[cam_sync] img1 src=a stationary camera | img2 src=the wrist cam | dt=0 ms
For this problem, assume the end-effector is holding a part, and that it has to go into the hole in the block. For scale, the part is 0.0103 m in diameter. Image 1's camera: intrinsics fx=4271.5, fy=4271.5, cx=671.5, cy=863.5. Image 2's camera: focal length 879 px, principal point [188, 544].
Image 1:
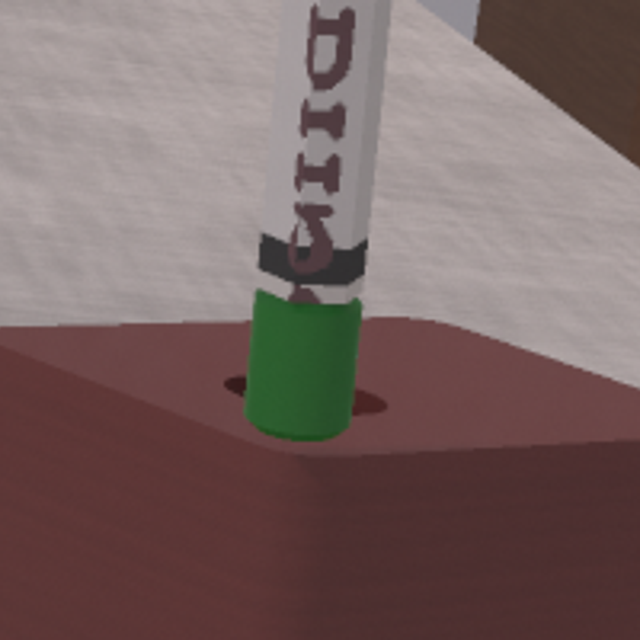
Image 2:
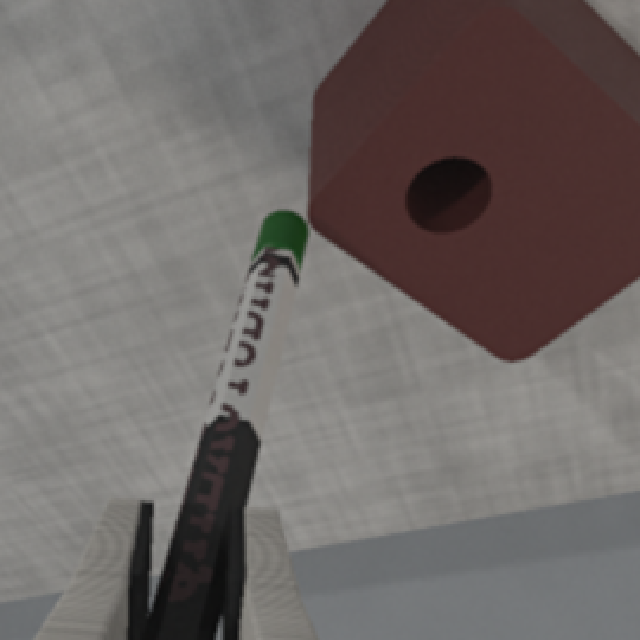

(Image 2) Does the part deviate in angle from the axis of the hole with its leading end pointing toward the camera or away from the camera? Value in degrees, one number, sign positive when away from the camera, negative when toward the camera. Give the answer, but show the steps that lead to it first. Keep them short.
Leading end at [285, 228]
50 mm back along its center line: [243, 389]
If it were straight, that would be at [274, 394]
The difference has a component of 5.8 px toward the camera
At about 4.17 px/mm, that's 5.8 / 4.17 = 1.4 mm
Its tail end leans asin(1.4 / 50) = 2° that way, so its leading end points away from the camera
Final answer: +2
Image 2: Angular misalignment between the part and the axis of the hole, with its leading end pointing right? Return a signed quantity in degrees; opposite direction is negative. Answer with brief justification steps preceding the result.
Leading end at [285, 228]
50 mm back along its center line: [243, 389]
If it were straight, that would be at [274, 394]
The difference has a component of 29.8 px left
At about 5.61 px/mm, that's 29.8 / 5.61 = 5.3 mm
Its tail end leans asin(5.3 / 50) = 6° that way, so its leading end points right
Final answer: +6
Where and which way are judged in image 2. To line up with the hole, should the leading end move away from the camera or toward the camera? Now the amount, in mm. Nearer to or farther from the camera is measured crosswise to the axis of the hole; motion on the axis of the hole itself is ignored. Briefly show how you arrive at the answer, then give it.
Image 2: leading end at [285, 228], hole at [448, 196]
Image 1: leading end at [296, 427], hole at [306, 394]
Let g be the gap along the axis, d the offset away from image 2's camera, and s the offset to the right in image 2
s ≈ -33.2 mm
In image 2 it looks -1.1 mm out along the axis: 0.54 g + 0.83 d + 0.13 s = -1.1
In image 1 it looks -3.2 mm out along the axis: 0.98 g - 0.01 d + 0.2 s = -3.2
Solving: g = 3.5 mm, d = 1.6 mm
Final answer: 1.6 mm toward
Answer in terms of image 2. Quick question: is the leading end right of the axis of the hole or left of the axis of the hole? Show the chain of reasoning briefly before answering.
Leading end at [285, 228], hole at [448, 196]
Gap along the axis ≈ 3.5 mm
Pushed straight in, it lands at [286, 219]
Its miss has a component of 162.9 px left
Scale that way ≈ 4.9 px/mm
Offset = 162.9 / 4.9 = 33.2 mm
Final answer: left
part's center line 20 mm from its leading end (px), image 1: [315, 225]
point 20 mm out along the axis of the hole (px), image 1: [331, 203]
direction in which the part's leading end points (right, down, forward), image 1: [-0.13, 0.91, 0.39]
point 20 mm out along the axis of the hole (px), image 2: [455, 256]
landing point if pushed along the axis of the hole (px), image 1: [291, 463]
